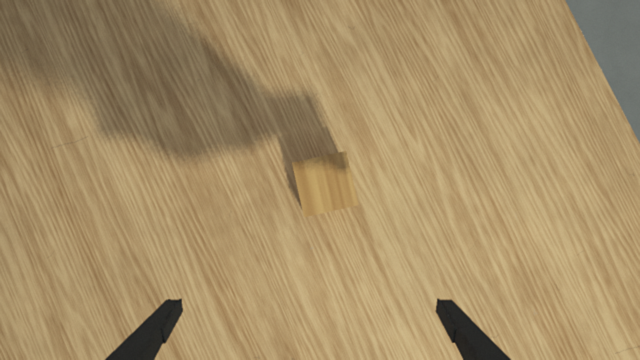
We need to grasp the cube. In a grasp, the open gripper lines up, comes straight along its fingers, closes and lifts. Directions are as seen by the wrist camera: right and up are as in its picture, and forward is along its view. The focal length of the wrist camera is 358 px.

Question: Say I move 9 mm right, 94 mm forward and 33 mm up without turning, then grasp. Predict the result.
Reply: The fingers miss it, and close on air.

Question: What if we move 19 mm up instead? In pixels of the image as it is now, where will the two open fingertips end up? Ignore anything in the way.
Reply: [182, 252] and [436, 253]

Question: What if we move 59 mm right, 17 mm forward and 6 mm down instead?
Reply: [340, 305] and [563, 305]

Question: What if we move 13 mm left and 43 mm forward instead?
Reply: [190, 273] and [381, 274]

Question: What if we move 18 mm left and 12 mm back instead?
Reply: [115, 317] and [395, 317]
